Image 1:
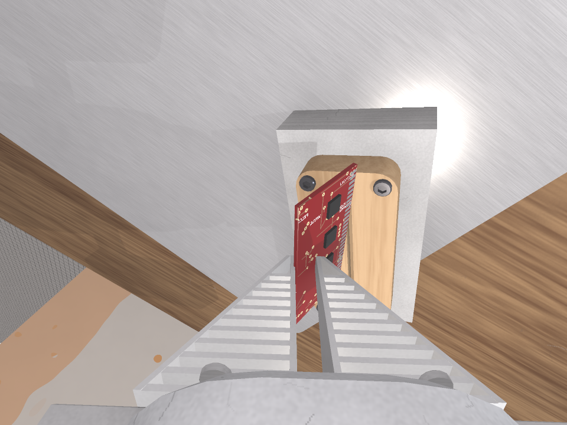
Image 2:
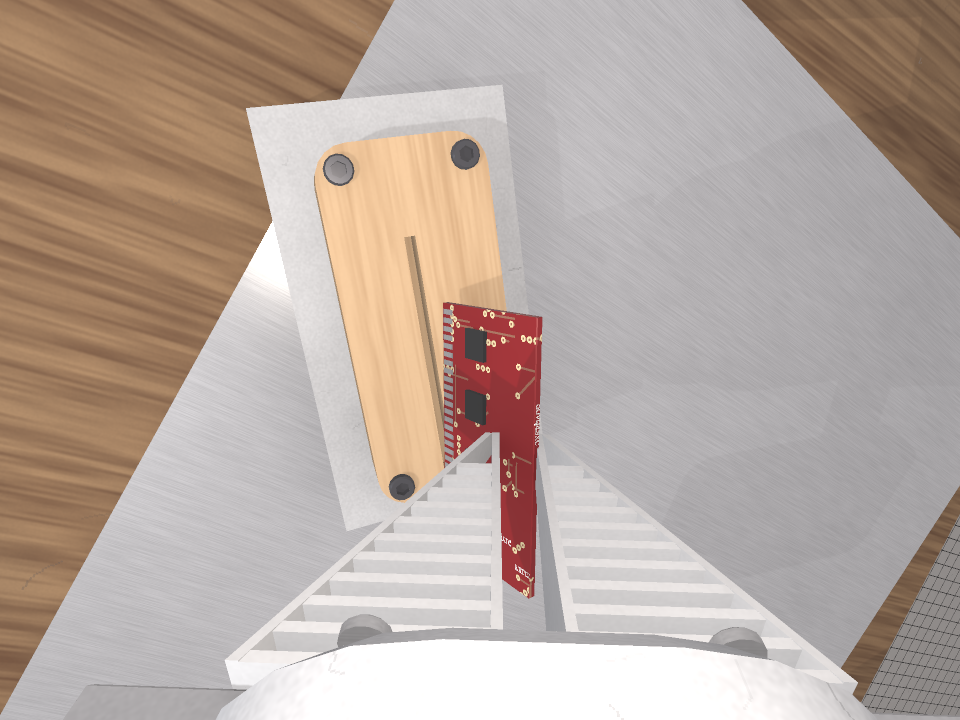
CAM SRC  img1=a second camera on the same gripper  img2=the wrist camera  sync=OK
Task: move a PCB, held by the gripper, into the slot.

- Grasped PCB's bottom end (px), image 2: [446, 425]
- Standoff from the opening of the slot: 7 mm
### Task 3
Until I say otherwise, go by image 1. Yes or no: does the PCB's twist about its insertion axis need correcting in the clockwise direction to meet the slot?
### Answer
No
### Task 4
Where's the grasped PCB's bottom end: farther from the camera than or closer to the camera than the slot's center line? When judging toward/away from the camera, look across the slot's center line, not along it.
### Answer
Closer
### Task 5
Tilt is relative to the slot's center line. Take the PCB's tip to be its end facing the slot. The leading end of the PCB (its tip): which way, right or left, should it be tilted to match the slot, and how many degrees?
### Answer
Left, 21°
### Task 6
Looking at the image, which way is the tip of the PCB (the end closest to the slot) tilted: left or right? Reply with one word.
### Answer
right
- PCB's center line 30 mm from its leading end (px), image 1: [297, 273]
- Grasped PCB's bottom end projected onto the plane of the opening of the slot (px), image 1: [348, 218]
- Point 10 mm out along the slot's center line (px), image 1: [345, 261]
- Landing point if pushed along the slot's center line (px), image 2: [439, 415]
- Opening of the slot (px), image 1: [349, 245]
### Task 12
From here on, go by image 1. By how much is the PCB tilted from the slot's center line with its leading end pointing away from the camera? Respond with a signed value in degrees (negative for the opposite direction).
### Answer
-4
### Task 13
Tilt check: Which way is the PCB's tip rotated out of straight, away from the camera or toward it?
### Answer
The tip is rotated 4° toward the camera.
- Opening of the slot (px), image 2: [430, 361]
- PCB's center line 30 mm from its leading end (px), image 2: [531, 463]
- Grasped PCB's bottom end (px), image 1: [345, 228]
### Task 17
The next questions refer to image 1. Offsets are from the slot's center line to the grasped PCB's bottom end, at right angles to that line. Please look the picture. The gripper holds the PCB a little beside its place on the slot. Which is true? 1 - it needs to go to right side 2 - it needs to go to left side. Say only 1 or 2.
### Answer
1
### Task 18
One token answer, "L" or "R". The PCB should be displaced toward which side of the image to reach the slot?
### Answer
R
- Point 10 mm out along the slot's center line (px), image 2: [439, 371]
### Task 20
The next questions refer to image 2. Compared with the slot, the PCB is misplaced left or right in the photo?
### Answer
Right
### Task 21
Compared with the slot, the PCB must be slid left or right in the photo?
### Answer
Left
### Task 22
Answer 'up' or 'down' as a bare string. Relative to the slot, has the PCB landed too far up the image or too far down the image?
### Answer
down
